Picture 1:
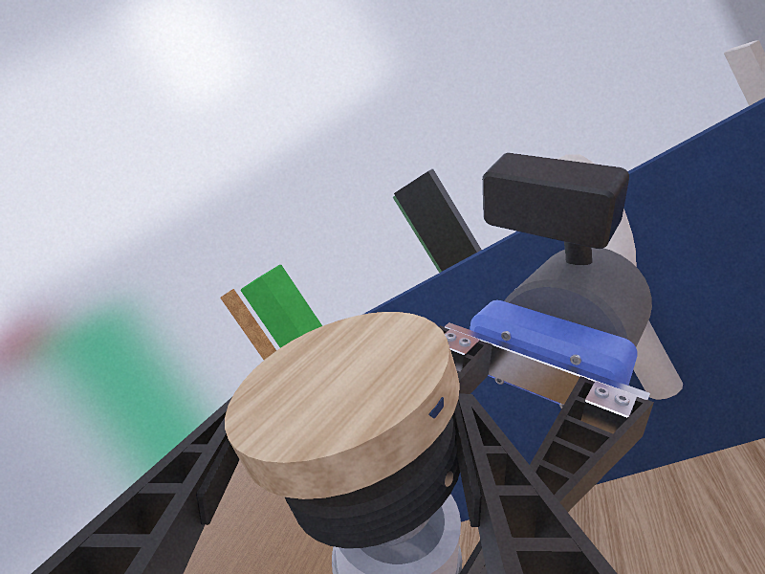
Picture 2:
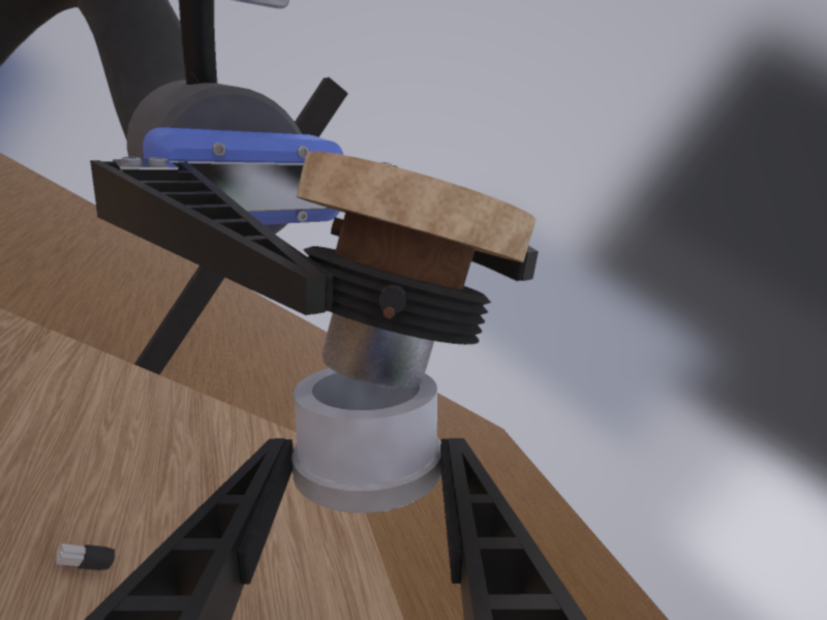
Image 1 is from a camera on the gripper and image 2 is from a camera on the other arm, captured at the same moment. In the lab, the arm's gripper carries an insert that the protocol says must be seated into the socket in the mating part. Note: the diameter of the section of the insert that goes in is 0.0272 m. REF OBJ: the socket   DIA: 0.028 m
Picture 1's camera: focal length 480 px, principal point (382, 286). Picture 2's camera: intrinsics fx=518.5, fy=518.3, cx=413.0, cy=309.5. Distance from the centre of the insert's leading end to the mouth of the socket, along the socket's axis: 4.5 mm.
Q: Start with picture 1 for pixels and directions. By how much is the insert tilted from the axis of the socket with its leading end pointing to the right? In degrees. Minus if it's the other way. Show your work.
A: Leading end at (391, 505)
30 mm back along its center line: (358, 427)
If it were straight, that would be at (391, 428)
The difference has a component of 32.9 px to the left
At about 3.81 px/mm, that's 32.9 / 3.81 = 8.6 mm
Its rear end leans asin(8.6 / 30) = 17° that way, so its leading end points to the right
Final answer: 17
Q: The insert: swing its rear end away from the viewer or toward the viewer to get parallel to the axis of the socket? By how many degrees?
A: Toward, 4°
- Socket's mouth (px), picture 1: (396, 517)
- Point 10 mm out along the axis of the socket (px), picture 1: (396, 494)
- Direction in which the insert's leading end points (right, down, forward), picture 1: [0.30, 0.87, 0.39]
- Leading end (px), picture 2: (371, 370)
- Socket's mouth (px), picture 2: (366, 387)
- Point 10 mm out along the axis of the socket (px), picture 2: (365, 351)
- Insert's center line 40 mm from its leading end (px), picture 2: (413, 220)
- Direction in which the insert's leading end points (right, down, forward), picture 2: [-0.27, 0.95, 0.12]
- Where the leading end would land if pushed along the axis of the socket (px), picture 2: (371, 386)
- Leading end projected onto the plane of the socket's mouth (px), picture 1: (391, 515)
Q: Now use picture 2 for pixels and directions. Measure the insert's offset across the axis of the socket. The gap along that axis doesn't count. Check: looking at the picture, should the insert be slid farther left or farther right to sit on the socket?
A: Farther left
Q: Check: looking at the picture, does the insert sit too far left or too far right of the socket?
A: Too far right
